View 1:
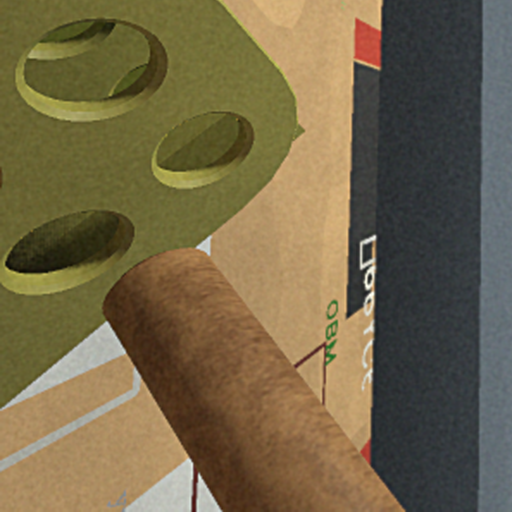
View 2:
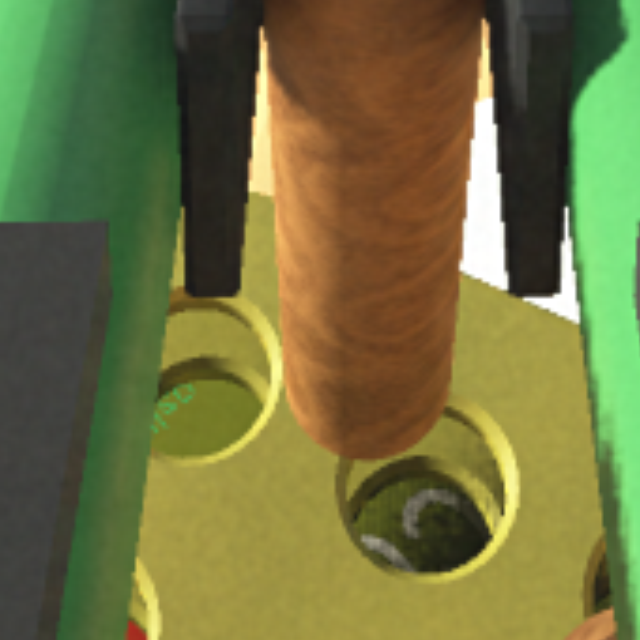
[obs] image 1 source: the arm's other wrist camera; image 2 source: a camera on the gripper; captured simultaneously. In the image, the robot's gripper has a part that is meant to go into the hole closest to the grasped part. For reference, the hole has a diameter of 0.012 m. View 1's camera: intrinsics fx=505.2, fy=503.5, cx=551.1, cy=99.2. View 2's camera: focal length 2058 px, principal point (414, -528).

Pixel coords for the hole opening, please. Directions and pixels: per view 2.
(427, 483)

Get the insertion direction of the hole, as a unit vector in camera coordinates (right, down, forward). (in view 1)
[-0.76, -0.52, 0.40]

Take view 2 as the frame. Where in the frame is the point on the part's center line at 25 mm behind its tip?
(370, 227)

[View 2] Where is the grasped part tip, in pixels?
(367, 380)

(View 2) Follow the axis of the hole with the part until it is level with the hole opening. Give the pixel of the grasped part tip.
(367, 435)

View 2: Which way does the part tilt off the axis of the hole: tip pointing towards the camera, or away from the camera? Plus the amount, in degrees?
0.8 degrees towards

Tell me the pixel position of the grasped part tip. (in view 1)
(155, 278)

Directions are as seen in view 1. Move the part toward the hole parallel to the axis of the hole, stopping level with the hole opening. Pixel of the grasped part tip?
(119, 224)

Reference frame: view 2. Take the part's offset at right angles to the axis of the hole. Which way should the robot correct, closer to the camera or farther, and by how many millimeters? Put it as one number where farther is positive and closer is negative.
-3.2 mm

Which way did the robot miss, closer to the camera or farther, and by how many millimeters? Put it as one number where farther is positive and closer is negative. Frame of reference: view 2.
+3.2 mm

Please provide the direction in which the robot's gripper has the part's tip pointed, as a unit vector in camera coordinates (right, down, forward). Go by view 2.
[-0.02, 0.70, 0.72]

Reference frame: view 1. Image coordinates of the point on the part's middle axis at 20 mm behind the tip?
(234, 394)

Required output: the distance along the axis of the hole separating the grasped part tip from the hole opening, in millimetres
11.3

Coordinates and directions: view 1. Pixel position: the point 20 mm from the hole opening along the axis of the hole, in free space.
(136, 361)

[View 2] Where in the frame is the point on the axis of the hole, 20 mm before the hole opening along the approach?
(434, 384)

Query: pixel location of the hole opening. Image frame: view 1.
(71, 252)

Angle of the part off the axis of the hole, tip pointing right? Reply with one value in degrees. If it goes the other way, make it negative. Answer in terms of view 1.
-0.4
